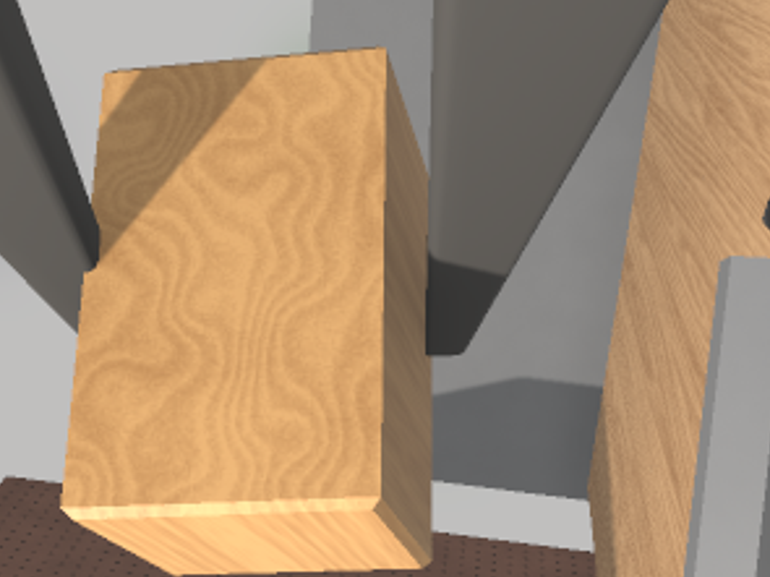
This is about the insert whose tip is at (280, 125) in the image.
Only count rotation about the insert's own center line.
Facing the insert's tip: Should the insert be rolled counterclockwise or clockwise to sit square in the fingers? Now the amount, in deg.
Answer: counterclockwise, 9.7°
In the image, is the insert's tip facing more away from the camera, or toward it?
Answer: away
